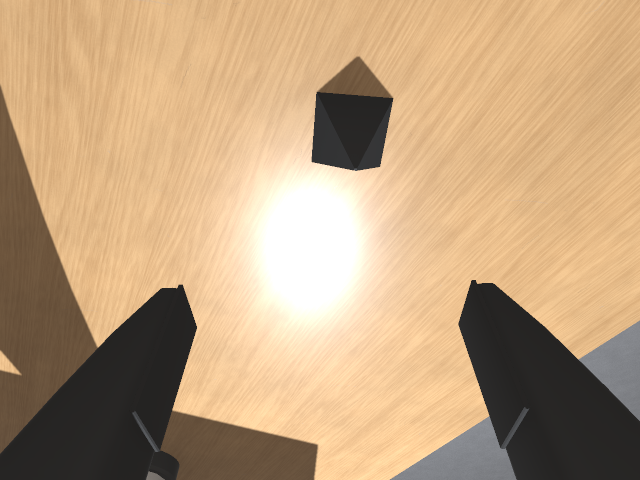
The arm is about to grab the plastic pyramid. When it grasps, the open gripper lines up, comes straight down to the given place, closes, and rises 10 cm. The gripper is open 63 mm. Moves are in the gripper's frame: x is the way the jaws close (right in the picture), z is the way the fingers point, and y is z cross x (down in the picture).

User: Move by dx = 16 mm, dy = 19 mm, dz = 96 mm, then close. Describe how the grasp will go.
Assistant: The fingers miss it, and close on air.

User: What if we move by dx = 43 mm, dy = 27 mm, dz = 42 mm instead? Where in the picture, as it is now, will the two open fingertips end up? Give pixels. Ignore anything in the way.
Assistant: (357, 265) and (537, 262)
